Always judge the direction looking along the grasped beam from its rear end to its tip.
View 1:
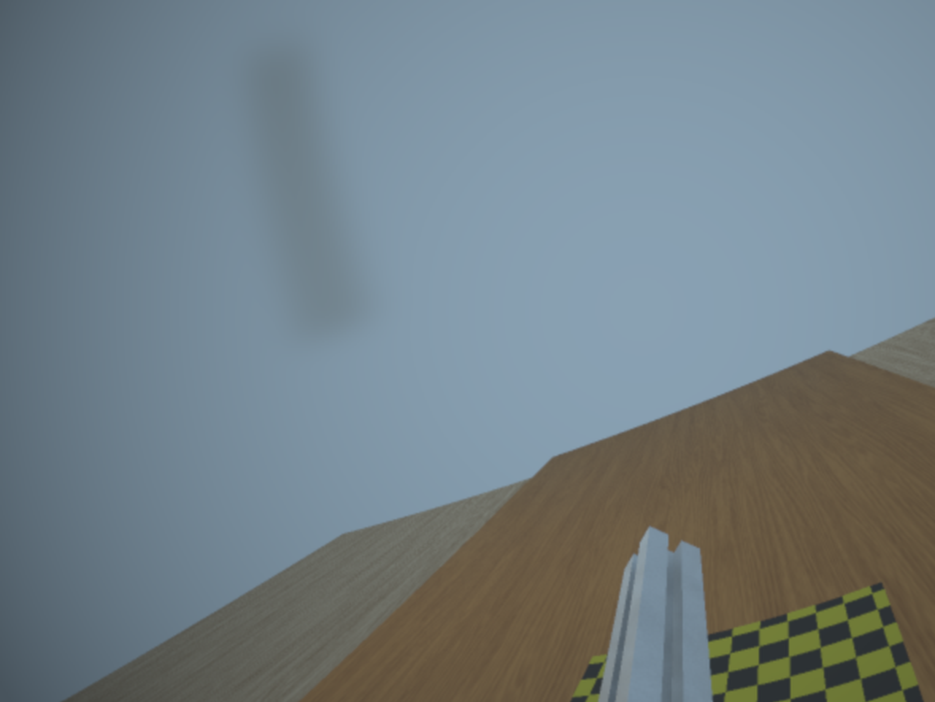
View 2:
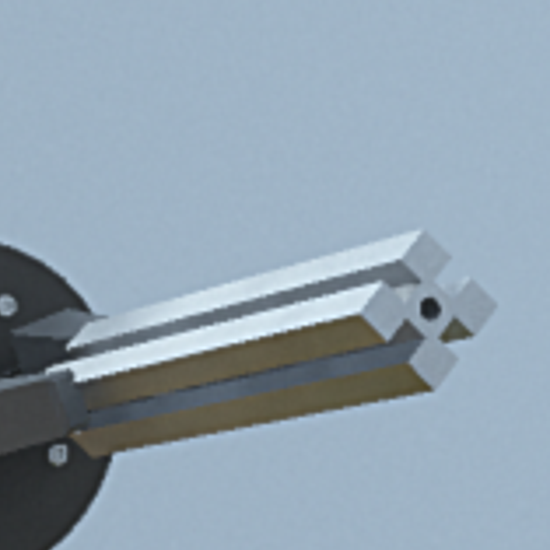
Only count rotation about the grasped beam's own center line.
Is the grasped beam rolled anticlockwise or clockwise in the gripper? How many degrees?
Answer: Clockwise, 26.4 deg
